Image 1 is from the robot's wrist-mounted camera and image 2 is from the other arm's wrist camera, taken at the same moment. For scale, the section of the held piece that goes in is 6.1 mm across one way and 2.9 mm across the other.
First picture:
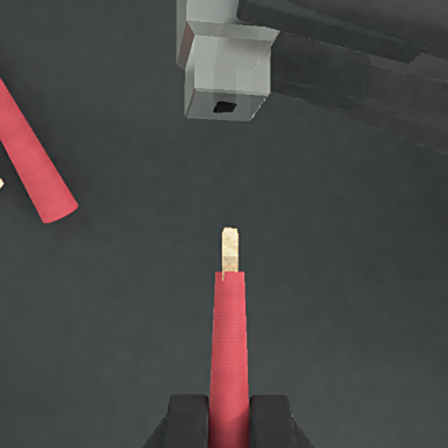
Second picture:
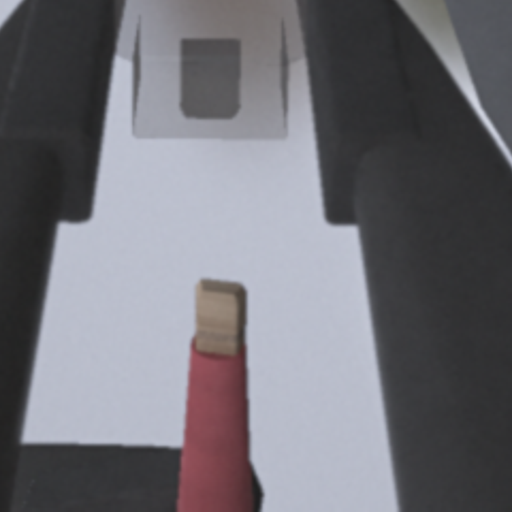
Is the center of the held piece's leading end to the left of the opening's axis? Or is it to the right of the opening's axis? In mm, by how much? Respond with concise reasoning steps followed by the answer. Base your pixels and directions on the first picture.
Tip at (230, 229), opening at (224, 107)
Gap along the axis ≈ 21.7 mm
Pushed straight in, it lands at (231, 110)
Its miss has a component of 6.2 px to the right
Scale that way ≈ 5.5 px/mm
Offset = 6.2 / 5.5 = 1.1 mm
Answer: 1.1 mm right
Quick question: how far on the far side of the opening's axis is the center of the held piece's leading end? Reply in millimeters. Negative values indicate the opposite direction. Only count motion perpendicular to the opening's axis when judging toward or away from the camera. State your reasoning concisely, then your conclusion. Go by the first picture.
The first picture: tip at (230, 229), opening at (224, 107)
The second picture: tip at (219, 286), opening at (209, 110)
Let g be the gap along the axis, d the offset away from the first picture's camera, and s the offset to the right in the first picture
s ≈ 1.1 mm
In the first picture it looks 21.2 mm out along the axis: 0.96 g + 0.29 d = 21.2
In the second picture it looks 1.4 mm across the axis (right is positive): 0.99 d - 0.17 s = 1.4
Solving: g = 21.6 mm, d = 1.6 mm
Answer: 1.6
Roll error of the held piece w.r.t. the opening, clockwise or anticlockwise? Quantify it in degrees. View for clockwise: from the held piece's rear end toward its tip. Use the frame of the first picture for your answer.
10 deg anticlockwise
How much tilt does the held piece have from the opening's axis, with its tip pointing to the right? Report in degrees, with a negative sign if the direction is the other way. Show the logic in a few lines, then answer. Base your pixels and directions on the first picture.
Tip at (230, 229)
30 mm back along its center line: (229, 389)
If it were straight, that would be at (228, 389)
The difference has a component of 0.2 px to the right
At about 5.3 px/mm, that's 0.2 / 5.3 = 0.0 mm
Its rear end leans asin(0.0 / 30) = 0° that way
Answer: 0
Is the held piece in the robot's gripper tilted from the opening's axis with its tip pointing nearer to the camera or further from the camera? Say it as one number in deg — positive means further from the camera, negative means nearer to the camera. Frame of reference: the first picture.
0
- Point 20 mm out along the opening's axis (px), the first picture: (224, 219)
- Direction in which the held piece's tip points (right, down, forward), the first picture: [0.01, -1.00, -0.06]
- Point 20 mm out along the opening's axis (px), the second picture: (207, 266)
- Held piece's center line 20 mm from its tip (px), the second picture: (217, 429)
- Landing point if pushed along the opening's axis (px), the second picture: (222, 117)
